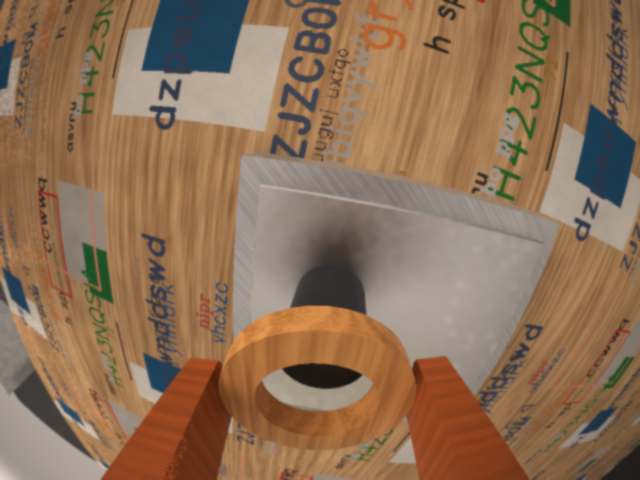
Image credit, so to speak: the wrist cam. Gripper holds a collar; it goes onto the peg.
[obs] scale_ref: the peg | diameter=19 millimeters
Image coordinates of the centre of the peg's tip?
(322, 359)

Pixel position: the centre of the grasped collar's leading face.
(317, 379)

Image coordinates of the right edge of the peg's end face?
(368, 363)

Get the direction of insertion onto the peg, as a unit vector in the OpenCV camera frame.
[0.09, -0.34, 0.94]

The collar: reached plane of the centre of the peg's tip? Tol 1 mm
No

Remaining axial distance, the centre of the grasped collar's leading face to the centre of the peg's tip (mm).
6.0 mm

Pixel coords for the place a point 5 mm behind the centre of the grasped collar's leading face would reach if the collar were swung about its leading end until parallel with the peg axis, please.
(314, 399)

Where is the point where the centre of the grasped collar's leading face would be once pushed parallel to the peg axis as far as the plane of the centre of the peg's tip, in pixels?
(320, 357)

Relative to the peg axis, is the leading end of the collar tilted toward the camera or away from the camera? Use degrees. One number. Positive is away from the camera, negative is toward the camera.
0

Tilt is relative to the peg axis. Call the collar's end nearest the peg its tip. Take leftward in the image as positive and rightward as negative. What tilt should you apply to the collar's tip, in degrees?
-5°

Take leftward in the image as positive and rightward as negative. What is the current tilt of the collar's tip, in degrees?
5°

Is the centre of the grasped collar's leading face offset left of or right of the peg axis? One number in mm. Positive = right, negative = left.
-0.4

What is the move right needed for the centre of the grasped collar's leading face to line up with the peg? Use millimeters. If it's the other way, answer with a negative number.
0.4
